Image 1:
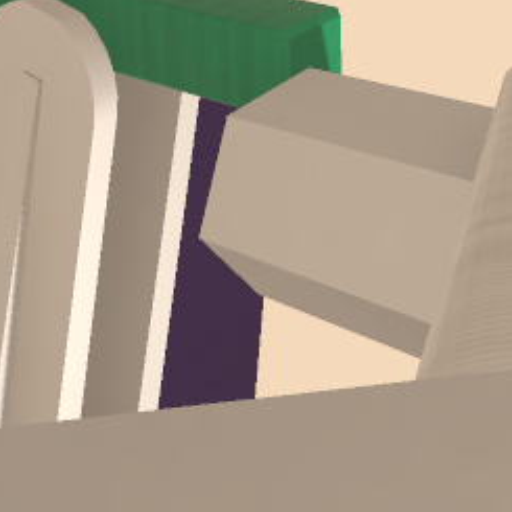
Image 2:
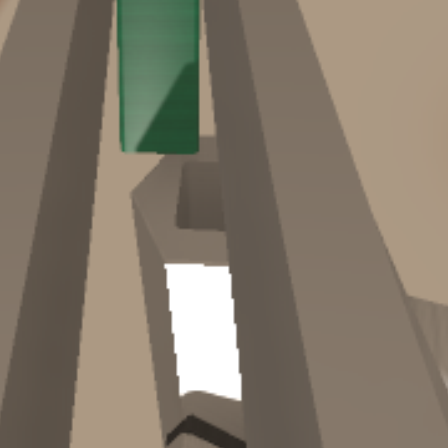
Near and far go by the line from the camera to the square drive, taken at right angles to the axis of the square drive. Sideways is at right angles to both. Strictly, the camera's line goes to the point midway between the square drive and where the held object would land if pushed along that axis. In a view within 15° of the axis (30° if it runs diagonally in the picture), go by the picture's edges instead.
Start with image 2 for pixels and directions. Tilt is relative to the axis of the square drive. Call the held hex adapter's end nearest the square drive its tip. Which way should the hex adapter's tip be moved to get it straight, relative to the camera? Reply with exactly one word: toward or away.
away
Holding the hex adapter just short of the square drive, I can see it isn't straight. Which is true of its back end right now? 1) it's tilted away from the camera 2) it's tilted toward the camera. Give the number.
1
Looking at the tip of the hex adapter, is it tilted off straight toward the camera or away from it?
Toward
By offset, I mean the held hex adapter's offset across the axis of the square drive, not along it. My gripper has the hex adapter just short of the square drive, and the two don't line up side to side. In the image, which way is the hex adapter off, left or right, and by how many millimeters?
Right, 7.3 mm
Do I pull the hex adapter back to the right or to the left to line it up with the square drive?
left
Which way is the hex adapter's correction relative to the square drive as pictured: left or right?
Left
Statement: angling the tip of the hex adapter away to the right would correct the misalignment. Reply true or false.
true
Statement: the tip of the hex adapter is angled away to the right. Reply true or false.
false
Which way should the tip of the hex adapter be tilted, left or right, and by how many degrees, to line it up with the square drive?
Right, 4 degrees
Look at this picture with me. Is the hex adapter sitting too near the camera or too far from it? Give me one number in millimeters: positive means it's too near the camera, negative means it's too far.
+8.9 mm
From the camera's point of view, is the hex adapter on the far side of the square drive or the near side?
The near side
